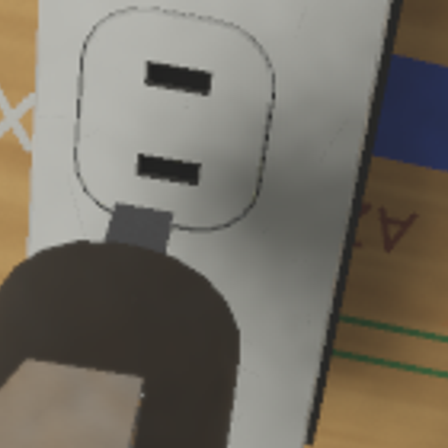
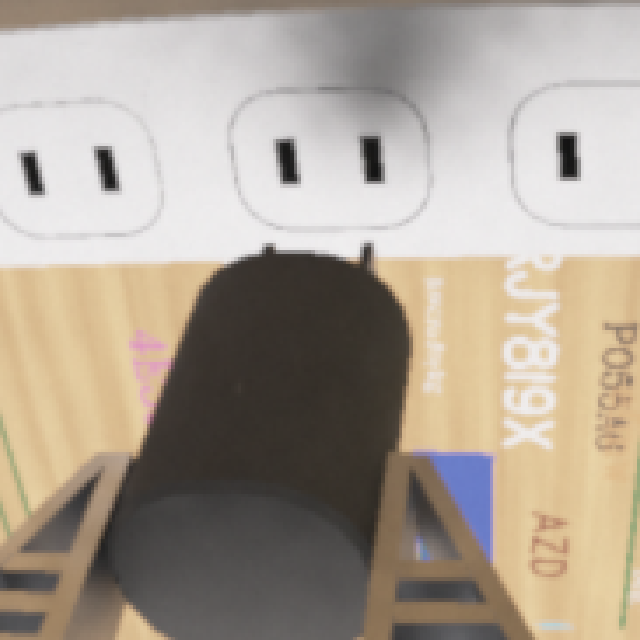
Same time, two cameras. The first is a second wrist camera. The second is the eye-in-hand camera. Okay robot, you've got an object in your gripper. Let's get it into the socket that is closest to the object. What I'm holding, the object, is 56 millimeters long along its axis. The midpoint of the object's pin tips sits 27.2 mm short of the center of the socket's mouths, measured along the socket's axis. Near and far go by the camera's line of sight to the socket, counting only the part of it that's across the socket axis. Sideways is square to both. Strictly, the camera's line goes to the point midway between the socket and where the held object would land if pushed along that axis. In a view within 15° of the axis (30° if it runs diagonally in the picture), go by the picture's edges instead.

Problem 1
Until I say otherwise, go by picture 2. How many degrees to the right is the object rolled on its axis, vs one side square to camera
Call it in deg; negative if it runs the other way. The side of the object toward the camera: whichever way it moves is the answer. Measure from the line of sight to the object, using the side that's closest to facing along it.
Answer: -18
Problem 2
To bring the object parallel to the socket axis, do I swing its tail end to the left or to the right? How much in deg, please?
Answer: left, 1°
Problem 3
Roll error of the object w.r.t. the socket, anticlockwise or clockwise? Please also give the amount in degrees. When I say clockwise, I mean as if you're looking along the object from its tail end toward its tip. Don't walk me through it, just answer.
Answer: clockwise, 1°
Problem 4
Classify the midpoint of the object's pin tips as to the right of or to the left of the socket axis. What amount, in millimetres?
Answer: right, 3.2 mm
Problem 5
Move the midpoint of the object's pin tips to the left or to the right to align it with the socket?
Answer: left
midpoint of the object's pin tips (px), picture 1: (138, 260)
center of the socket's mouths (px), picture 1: (173, 125)
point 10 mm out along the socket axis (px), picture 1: (163, 162)
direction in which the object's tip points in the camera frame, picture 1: [-0.02, -0.61, 0.80]
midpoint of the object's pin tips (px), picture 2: (321, 261)
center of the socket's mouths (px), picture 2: (329, 161)
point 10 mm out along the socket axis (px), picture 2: (318, 194)
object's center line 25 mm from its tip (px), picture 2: (290, 380)
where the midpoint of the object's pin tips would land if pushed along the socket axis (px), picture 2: (352, 162)
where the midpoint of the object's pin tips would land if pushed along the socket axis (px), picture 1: (168, 148)
